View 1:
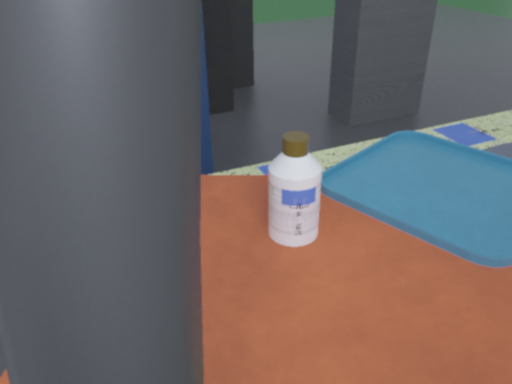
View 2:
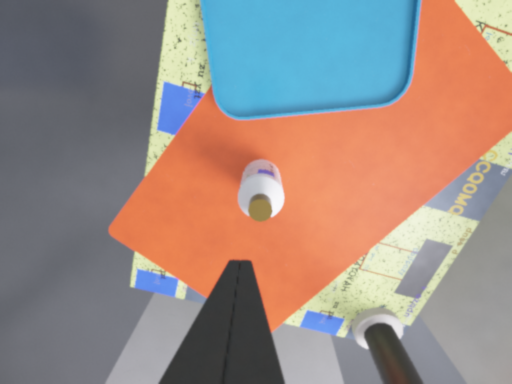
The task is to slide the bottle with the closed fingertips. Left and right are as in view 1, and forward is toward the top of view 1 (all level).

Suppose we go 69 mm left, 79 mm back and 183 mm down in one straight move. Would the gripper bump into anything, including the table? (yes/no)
no
